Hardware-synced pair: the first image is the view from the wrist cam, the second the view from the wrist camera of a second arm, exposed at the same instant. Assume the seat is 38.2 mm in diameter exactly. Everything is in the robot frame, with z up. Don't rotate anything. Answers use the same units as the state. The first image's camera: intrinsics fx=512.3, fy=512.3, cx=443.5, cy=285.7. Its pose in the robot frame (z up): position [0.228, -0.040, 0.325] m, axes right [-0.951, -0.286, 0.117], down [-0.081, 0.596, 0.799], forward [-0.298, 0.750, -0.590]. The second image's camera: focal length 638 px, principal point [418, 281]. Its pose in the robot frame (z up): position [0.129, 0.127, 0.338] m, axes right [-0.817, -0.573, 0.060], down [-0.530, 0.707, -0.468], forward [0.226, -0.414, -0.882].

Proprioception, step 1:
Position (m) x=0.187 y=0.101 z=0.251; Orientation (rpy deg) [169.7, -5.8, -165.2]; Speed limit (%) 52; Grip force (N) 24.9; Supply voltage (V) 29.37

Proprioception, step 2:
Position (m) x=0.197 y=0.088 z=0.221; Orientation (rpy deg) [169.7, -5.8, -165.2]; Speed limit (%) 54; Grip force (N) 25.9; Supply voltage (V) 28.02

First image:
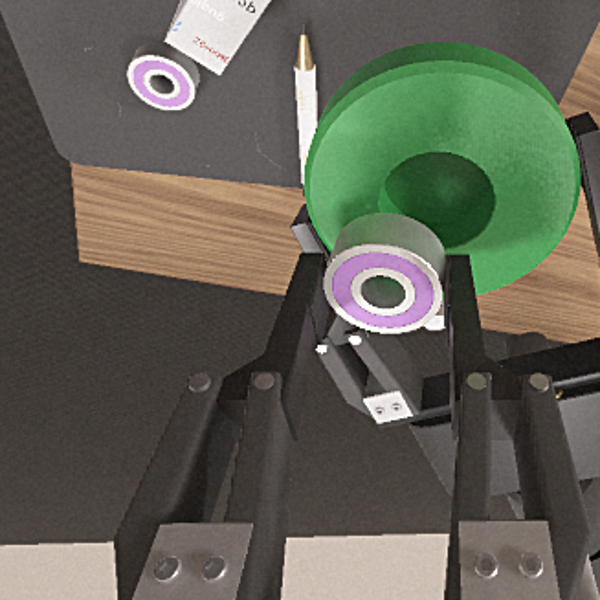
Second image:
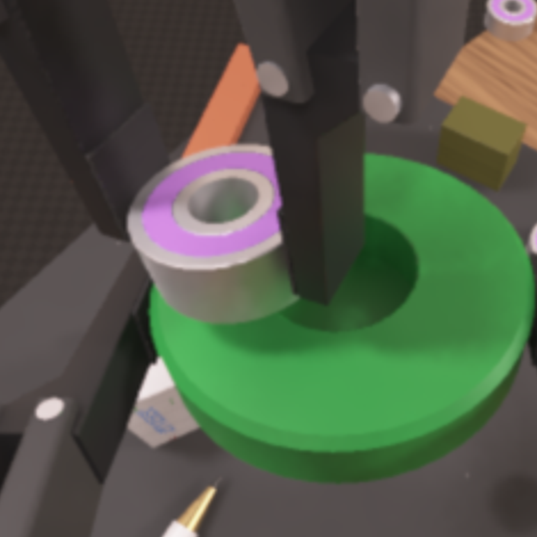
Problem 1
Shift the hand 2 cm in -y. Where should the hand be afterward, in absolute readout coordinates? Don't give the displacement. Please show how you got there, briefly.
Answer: Now at x=0.197 y=0.088 z=0.221
Move by x=0.000 y=-0.020 z=0.000
x: 0.197 + 0.000 = 0.197
y: 0.088 - 0.020 = 0.068
z: 0.221 + 0.000 = 0.221
=> x=0.197 y=0.068 z=0.221

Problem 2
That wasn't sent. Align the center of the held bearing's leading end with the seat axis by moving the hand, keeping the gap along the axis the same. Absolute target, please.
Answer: x=0.185 y=0.070 z=0.220
